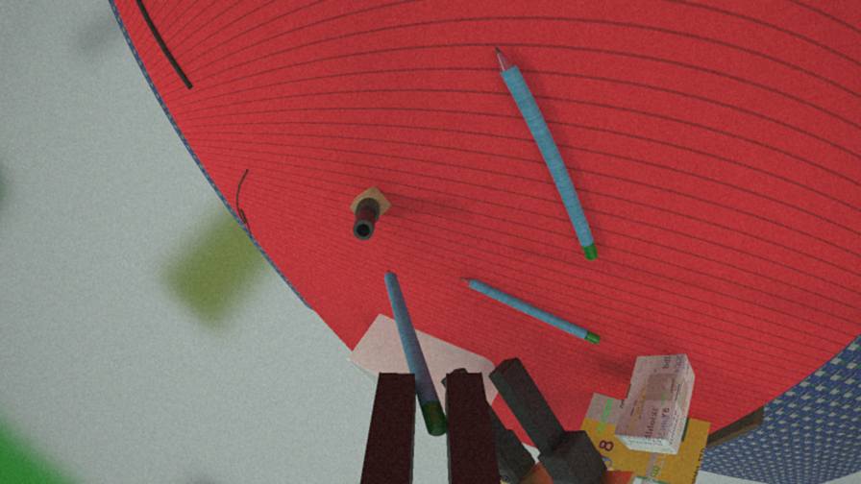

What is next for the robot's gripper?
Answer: Tilt the held pen's back end 8° left, pivoting on its leading end. Shift the held pen 17.2 mm left and 21.2 mm to the near side. Then guide it straight in.
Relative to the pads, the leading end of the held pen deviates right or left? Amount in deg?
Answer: Left, 14°
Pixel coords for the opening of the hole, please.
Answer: (363, 230)
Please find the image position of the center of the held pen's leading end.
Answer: (388, 270)
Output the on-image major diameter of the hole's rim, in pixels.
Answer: 14 px
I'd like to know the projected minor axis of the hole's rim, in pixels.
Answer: 13 px
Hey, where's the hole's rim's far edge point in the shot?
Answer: (362, 236)
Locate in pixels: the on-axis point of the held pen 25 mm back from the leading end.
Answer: (394, 291)
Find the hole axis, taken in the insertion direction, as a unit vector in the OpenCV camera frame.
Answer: [-0.10, -0.37, 0.92]
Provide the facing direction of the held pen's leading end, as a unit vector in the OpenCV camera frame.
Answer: [-0.24, -0.39, 0.89]
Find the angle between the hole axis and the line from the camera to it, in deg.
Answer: 20°
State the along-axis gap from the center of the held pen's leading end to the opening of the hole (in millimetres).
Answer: 3.9 mm
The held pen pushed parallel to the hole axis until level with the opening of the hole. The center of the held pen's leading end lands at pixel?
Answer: (388, 267)
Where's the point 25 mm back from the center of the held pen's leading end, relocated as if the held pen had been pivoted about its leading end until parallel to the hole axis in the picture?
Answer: (388, 291)
